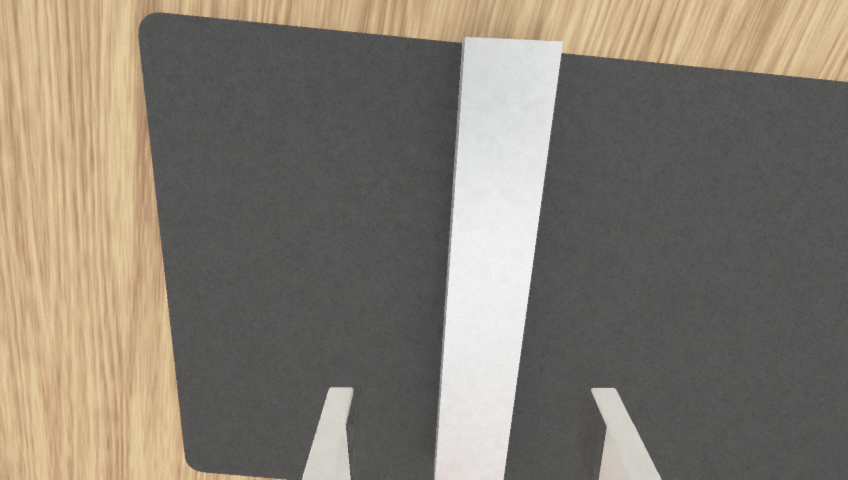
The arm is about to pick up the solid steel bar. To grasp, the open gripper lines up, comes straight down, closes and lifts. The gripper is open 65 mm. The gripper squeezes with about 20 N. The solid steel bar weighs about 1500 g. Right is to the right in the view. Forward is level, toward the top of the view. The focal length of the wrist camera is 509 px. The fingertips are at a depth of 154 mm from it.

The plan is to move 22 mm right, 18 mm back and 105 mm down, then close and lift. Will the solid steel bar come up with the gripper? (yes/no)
yes

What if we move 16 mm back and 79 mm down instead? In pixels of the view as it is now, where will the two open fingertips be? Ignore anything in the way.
(387, 321) and (529, 321)

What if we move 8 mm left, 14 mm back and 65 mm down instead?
(367, 334) and (517, 334)

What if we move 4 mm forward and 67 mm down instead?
(383, 294) and (538, 294)

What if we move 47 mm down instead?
(379, 329) and (547, 329)

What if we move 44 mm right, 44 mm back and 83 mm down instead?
(480, 368) and (615, 368)

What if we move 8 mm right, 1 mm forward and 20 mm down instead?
(395, 370) and (588, 370)

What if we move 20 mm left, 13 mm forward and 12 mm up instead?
(280, 406) and (520, 406)
